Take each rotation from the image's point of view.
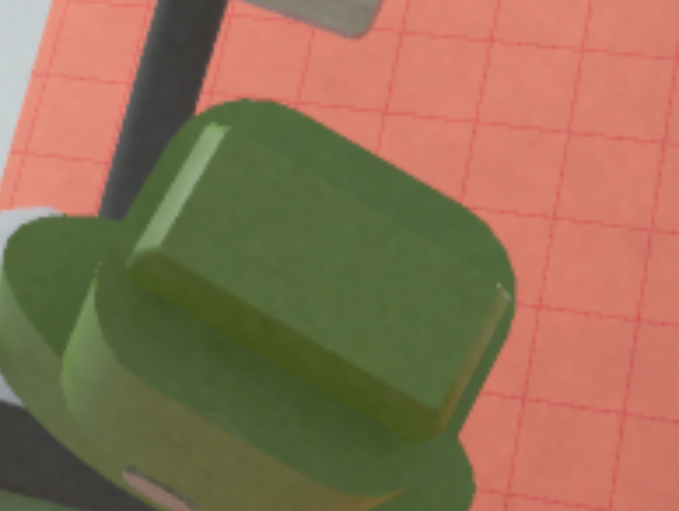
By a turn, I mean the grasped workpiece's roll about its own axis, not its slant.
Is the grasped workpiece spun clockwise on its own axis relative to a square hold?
Yes
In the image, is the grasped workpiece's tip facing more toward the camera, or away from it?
Toward
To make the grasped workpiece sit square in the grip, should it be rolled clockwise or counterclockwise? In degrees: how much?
15.5 degrees counterclockwise
